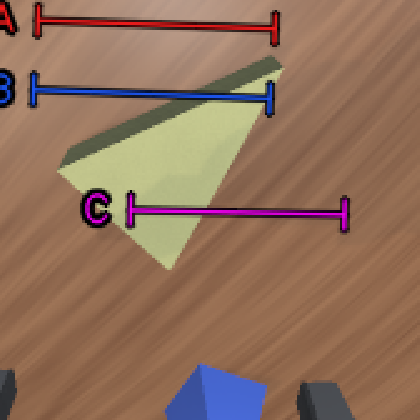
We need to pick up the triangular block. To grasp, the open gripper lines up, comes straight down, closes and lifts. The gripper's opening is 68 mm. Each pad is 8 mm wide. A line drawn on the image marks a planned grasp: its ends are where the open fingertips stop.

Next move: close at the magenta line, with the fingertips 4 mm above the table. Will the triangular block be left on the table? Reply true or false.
true
